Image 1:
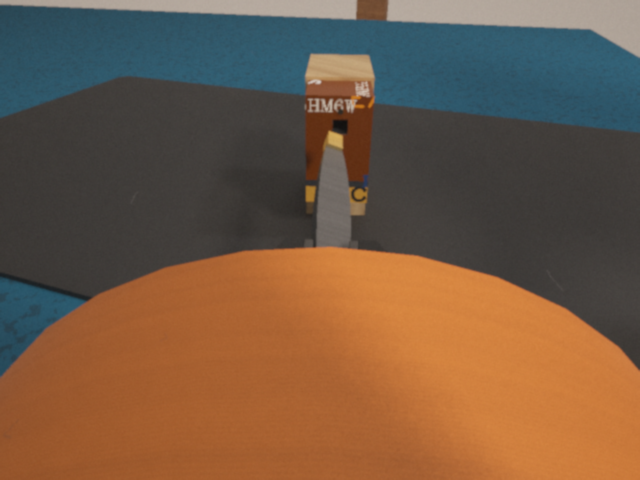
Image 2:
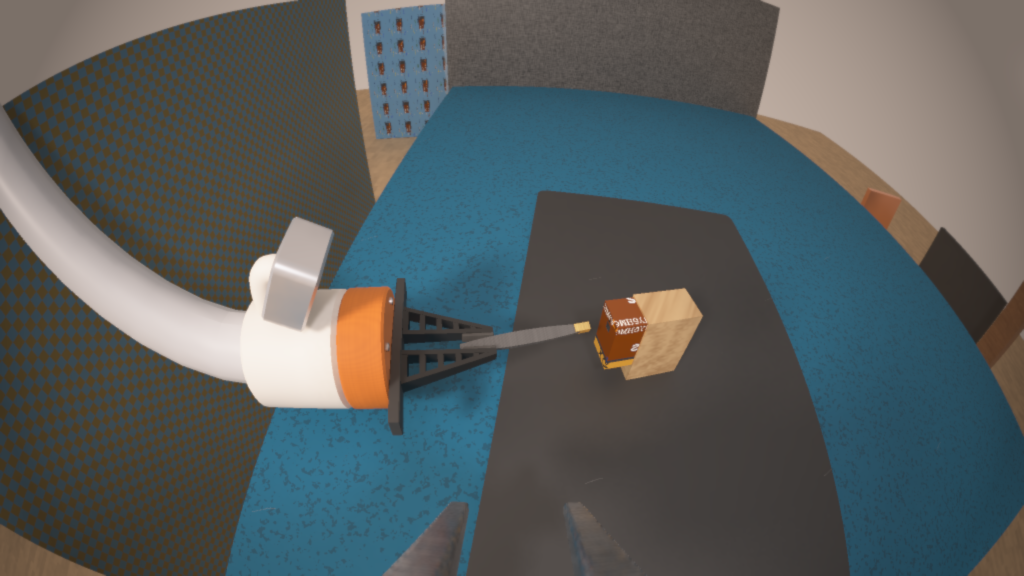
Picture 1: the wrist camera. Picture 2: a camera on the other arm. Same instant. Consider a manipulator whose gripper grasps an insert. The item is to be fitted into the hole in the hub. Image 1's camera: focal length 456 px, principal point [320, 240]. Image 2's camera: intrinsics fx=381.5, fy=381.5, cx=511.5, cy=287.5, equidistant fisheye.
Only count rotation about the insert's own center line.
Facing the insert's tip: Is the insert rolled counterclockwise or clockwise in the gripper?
Counterclockwise
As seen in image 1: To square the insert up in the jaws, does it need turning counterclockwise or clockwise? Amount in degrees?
Counterclockwise, 19.6°
